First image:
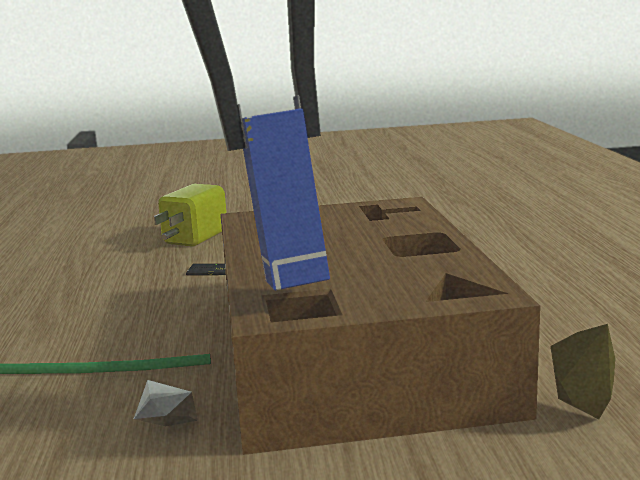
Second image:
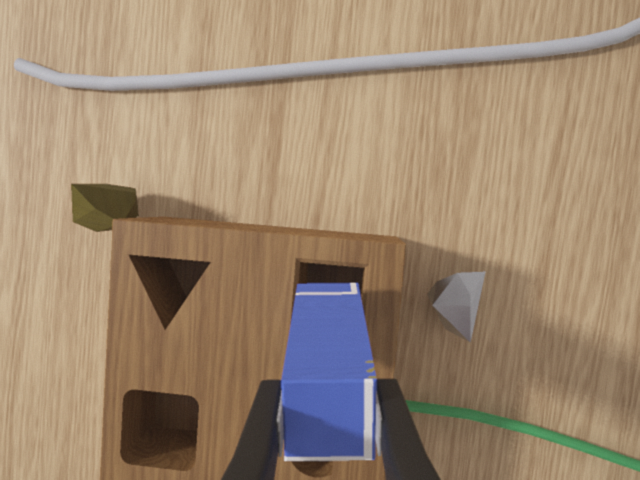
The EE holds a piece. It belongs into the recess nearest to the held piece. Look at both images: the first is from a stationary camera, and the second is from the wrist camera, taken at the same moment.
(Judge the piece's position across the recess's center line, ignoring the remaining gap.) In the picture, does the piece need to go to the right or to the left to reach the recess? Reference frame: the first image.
It needs to go to the right.
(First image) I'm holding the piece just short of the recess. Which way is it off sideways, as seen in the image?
Left.
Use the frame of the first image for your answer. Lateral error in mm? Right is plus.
-0.7 mm
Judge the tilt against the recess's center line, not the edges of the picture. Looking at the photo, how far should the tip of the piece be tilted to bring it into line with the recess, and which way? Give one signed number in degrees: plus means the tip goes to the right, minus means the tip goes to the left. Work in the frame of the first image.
-6°
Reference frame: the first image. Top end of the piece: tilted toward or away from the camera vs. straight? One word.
away
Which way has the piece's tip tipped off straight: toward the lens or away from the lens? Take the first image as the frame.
Toward the lens, by 10°.
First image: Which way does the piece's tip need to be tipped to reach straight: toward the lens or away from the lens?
Away from the lens, by 10°.
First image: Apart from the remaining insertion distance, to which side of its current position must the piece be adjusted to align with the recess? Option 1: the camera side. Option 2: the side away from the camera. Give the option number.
1
